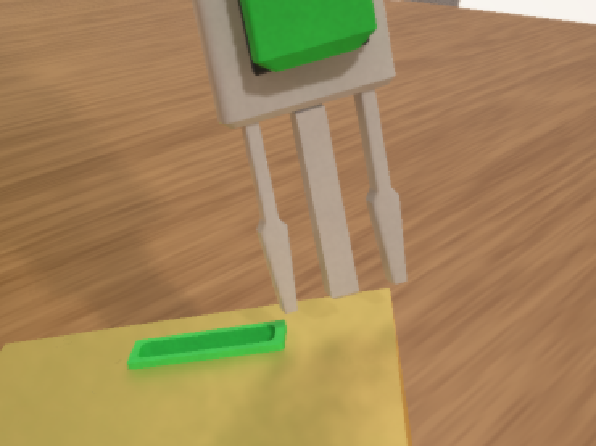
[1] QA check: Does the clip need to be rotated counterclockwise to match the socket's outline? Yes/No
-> No
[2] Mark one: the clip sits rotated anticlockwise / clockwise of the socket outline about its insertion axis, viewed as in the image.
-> anticlockwise
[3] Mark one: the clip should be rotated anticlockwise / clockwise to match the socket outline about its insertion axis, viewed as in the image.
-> clockwise
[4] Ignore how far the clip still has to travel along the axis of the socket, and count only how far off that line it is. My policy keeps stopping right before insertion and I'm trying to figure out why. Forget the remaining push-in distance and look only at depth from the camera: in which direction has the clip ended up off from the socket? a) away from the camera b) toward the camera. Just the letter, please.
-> b
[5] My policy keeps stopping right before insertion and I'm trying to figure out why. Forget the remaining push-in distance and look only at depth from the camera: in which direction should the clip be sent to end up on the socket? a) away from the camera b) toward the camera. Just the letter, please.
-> a
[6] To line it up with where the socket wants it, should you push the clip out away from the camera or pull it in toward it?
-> Push out
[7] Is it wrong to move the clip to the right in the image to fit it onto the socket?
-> Yes
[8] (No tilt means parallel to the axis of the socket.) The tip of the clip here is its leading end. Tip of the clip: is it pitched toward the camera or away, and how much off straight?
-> Toward, 6°
